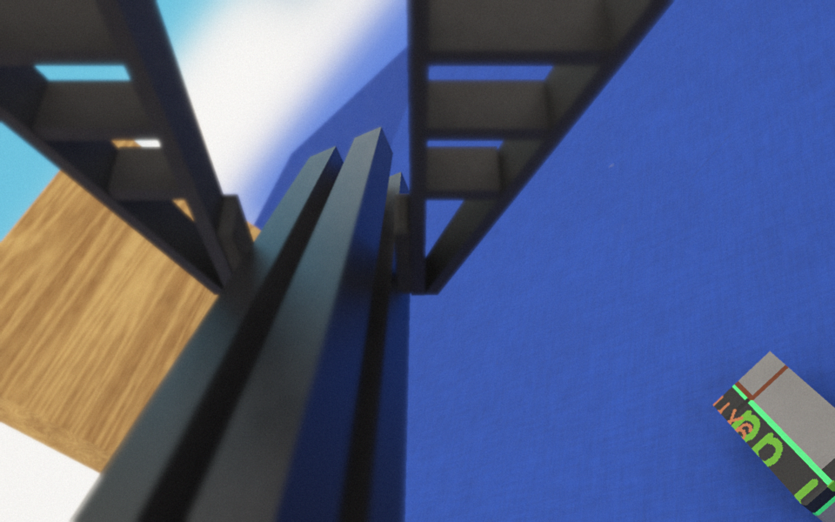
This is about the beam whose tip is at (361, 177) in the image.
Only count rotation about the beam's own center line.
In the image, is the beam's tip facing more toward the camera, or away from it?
away

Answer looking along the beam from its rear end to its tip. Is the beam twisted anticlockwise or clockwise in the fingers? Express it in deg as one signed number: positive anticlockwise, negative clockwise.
23
